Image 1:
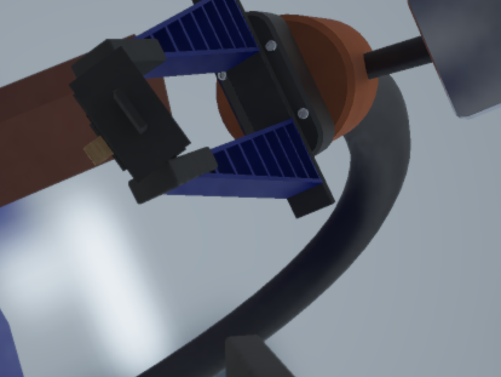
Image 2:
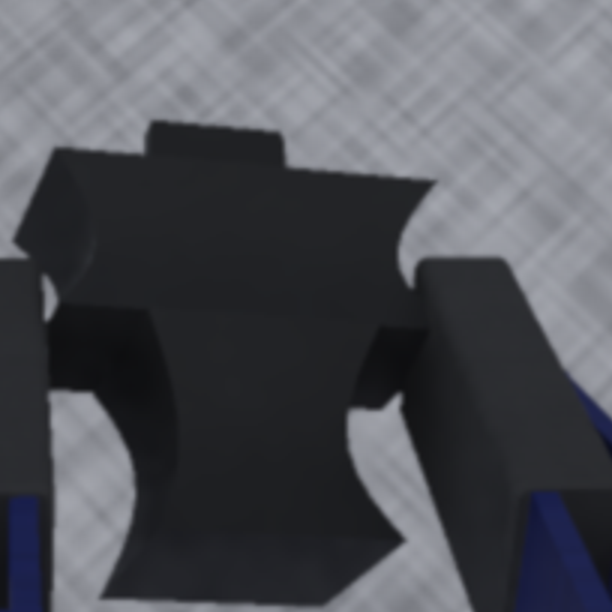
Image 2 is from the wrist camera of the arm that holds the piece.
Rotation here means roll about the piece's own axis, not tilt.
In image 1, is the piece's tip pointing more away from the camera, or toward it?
toward

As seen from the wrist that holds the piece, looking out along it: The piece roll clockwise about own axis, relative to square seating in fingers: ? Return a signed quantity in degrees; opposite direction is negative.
+10.2

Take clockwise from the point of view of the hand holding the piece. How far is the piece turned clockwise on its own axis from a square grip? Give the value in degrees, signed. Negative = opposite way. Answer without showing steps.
+10.2
